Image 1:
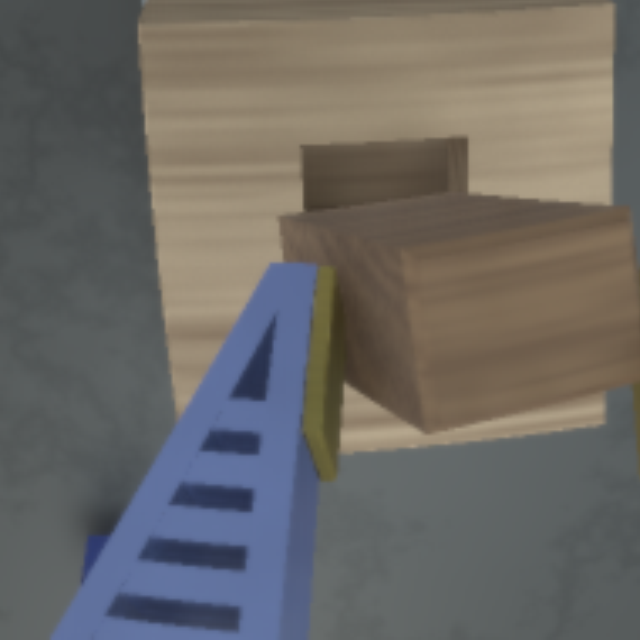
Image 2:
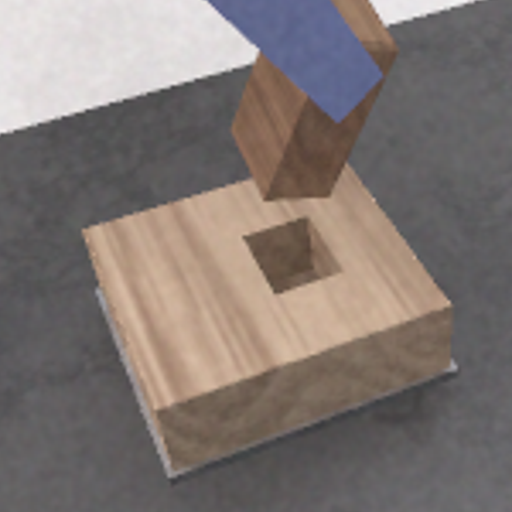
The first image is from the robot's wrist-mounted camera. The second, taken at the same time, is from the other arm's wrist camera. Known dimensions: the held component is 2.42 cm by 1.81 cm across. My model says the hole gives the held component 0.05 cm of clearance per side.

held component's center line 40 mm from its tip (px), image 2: x=330, y=41
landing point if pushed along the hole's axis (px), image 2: x=288, y=242
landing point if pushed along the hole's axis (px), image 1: x=355, y=196
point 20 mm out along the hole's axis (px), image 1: x=403, y=255

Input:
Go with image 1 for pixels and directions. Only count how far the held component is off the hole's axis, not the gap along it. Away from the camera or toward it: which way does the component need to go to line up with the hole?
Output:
away

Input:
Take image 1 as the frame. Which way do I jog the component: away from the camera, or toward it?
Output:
away
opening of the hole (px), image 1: x=386, y=198

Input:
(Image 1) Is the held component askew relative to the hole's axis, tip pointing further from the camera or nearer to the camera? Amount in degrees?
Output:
further, 17 degrees

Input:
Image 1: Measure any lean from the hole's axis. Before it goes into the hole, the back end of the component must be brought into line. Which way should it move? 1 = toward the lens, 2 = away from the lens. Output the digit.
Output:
2
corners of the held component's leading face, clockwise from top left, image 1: x=285, y=222, x=441, y=201, x=456, y=312, x=301, y=339
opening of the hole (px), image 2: x=292, y=253

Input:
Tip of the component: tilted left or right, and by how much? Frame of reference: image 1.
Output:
Left by 17°

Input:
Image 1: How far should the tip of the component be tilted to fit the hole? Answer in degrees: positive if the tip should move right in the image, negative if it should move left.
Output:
+17°
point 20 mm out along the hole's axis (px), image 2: x=284, y=194
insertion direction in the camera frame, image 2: [0.02, 0.70, 0.71]
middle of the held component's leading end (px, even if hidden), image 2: x=278, y=166
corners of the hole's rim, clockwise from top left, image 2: x=241, y=236, x=307, y=215, x=344, y=271, x=275, y=295
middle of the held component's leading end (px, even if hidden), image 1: x=373, y=269

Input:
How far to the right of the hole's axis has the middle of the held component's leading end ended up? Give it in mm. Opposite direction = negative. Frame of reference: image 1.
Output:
-4

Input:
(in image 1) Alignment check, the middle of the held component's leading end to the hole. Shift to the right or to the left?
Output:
right

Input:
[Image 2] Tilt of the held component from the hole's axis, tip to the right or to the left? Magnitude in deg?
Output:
left, 22 degrees
